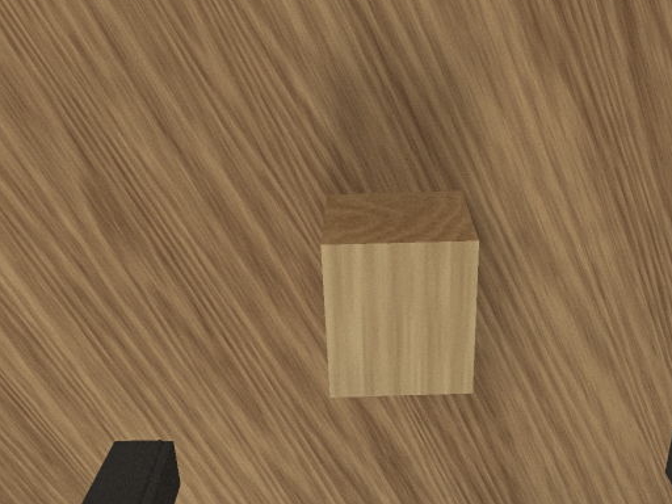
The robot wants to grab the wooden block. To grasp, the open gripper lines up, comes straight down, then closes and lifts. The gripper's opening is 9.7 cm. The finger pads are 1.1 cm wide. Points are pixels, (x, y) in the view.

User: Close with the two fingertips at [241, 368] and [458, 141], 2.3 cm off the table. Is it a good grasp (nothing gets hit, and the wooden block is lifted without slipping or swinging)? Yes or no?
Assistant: No
